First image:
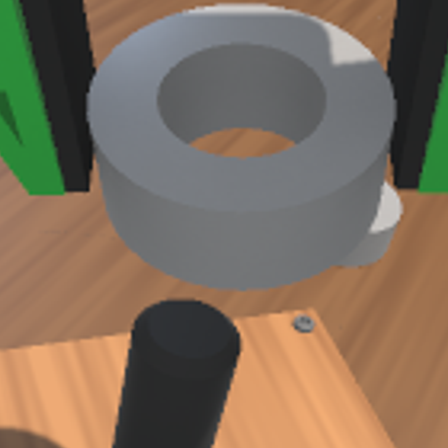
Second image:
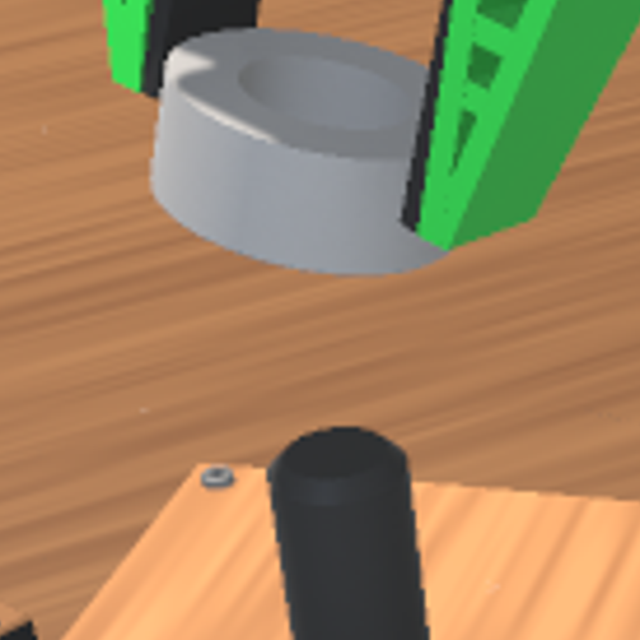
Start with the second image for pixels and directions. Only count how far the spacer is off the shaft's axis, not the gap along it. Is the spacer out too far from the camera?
Yes
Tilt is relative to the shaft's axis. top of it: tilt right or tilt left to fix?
left
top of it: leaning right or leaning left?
right
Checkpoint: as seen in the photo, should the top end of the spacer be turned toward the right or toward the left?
left
